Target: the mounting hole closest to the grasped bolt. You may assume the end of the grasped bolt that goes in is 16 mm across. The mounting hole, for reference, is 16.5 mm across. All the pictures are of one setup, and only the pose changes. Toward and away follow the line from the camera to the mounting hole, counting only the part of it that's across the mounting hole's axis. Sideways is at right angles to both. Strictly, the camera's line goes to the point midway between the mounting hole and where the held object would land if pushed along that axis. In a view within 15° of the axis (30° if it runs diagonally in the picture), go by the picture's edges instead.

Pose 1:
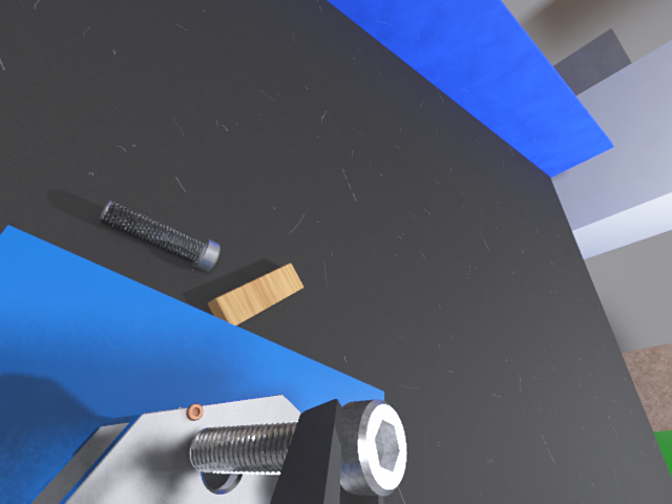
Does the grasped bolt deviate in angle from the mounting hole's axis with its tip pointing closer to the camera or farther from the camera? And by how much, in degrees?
closer, 10.5 degrees
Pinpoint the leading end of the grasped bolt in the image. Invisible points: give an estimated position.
(206, 449)

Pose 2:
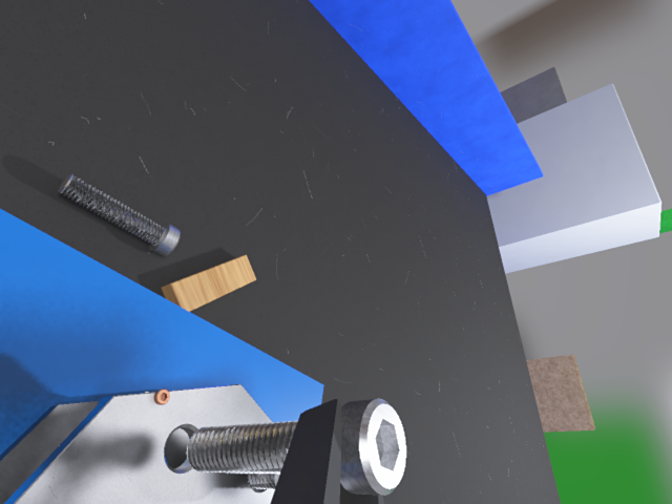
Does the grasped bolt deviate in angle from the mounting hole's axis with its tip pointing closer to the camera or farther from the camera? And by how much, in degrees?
closer, 1.2 degrees
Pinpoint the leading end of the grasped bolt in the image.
(203, 449)

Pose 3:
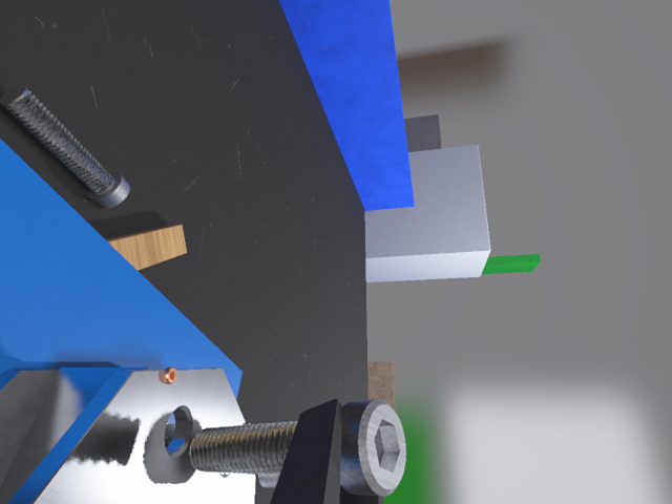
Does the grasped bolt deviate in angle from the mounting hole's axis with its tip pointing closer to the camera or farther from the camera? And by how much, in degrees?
farther, 23.8 degrees
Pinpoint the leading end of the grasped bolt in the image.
(206, 449)

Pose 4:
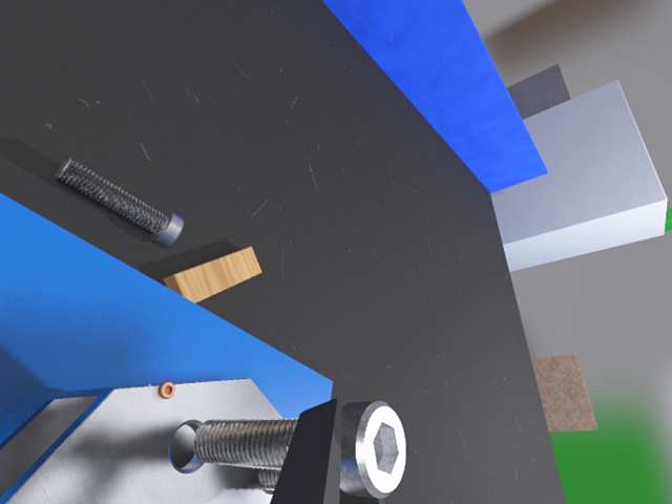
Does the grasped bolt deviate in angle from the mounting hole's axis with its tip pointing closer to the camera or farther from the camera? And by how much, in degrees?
farther, 1.3 degrees
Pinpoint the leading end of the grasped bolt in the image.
(209, 440)

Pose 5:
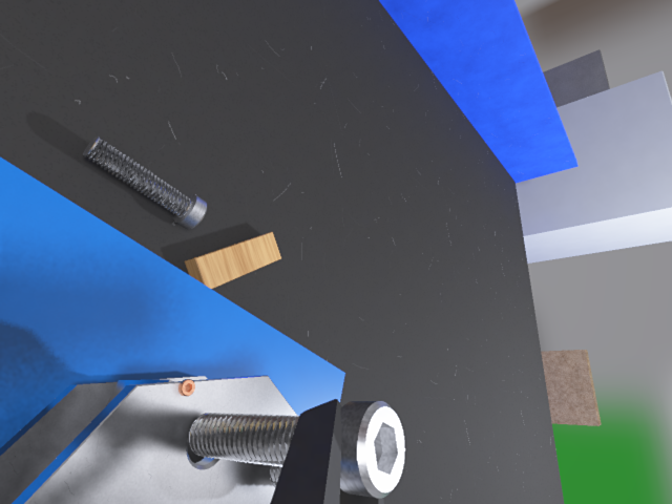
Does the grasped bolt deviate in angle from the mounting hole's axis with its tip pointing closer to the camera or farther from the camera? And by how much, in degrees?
closer, 0.6 degrees
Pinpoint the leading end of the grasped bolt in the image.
(205, 434)

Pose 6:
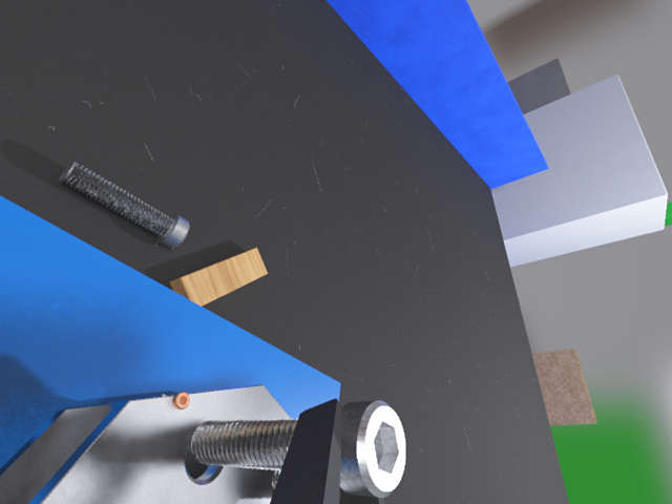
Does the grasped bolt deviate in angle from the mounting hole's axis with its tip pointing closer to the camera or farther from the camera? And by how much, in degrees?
farther, 0.5 degrees
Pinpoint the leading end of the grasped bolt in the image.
(207, 441)

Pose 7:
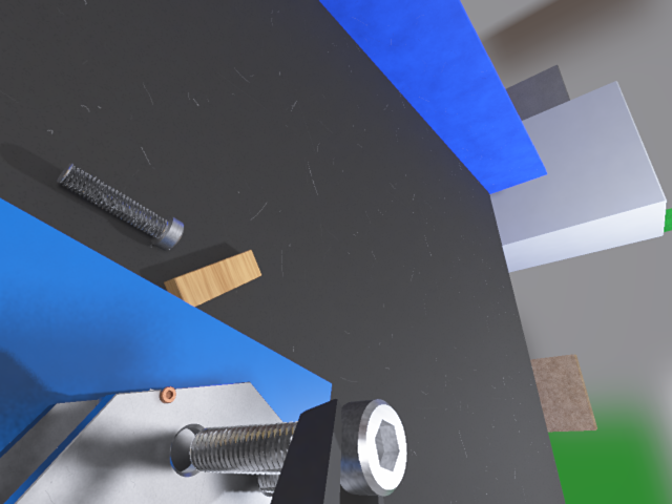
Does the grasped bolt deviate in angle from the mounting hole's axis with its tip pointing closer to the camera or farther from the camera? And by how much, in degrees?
0.0 degrees
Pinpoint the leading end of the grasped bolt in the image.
(206, 449)

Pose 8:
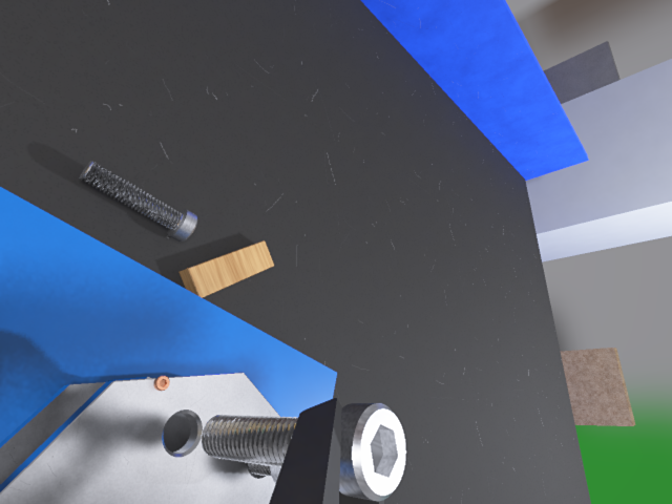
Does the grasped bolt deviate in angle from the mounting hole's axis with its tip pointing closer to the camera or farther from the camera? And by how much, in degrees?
farther, 0.3 degrees
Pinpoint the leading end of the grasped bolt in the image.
(217, 435)
